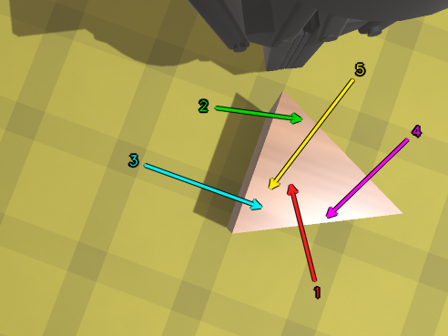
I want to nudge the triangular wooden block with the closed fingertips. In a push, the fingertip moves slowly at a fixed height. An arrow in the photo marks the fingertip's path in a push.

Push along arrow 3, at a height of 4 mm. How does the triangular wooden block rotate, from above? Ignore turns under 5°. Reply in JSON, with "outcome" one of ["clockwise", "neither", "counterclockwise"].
{"outcome": "counterclockwise"}

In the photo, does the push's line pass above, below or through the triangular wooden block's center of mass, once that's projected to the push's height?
Below it

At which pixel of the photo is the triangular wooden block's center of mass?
(294, 181)

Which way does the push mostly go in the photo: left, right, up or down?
right
